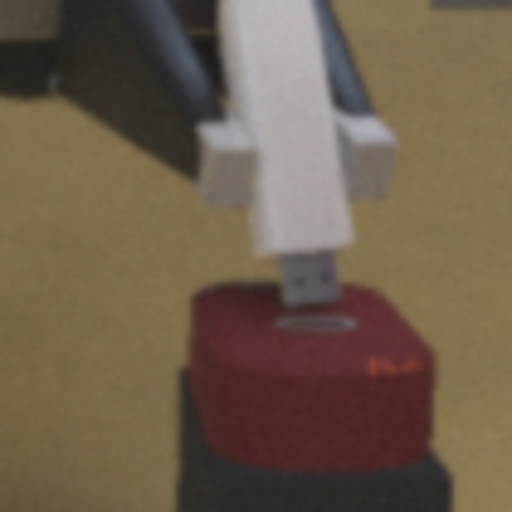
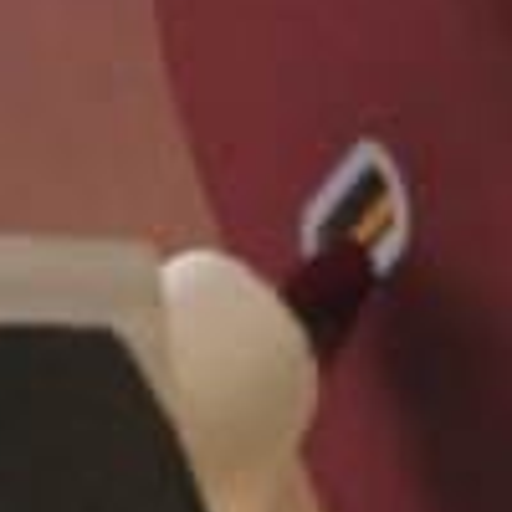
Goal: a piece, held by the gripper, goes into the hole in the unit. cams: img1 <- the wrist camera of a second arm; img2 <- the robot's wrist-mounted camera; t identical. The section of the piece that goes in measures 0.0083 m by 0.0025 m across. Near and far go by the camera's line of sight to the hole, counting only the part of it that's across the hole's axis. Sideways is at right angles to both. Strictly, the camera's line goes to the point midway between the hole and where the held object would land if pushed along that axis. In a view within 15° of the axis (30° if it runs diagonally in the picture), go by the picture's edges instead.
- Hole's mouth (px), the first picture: (315, 323)
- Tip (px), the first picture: (313, 304)
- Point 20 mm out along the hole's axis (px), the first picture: (320, 179)
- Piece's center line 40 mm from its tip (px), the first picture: (267, 23)
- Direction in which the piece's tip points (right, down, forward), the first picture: [0.14, 0.98, -0.13]
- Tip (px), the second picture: (336, 301)
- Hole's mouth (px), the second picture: (354, 227)
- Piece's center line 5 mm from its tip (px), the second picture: (257, 361)
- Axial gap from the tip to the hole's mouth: 2.0 mm
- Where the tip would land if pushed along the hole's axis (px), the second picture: (378, 290)
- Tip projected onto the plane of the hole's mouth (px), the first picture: (312, 318)
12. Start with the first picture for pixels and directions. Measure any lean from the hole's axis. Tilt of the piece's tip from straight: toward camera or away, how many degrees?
Toward, 18.3°
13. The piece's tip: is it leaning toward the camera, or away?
toward
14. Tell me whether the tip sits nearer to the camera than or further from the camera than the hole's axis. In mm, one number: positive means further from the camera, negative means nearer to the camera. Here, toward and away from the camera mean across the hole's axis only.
+2.8
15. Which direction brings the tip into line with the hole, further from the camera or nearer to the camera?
Nearer
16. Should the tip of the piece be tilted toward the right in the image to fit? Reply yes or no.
no
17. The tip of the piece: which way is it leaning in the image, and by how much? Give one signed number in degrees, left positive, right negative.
-10.9°
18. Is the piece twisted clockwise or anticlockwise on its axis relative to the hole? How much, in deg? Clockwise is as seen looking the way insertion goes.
Anticlockwise, 12.6 degrees
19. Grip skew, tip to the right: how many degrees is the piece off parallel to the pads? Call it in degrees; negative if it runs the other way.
+3.2
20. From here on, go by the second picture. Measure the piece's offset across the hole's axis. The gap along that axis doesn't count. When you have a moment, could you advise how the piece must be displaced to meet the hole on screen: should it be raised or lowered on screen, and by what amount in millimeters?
Raised, 2.7 mm
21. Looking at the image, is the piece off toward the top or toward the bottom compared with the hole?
It's off toward the bottom of the image.
